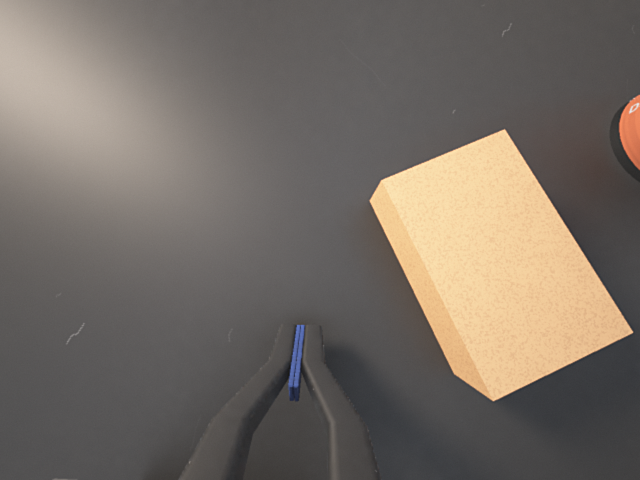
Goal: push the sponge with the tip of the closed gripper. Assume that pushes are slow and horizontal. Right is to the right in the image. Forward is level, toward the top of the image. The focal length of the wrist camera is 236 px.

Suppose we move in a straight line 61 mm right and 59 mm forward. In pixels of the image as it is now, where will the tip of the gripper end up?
(414, 217)

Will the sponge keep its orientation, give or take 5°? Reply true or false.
false

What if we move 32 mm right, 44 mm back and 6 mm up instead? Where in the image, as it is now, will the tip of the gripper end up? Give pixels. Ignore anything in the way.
(370, 440)

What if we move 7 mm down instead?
(301, 329)
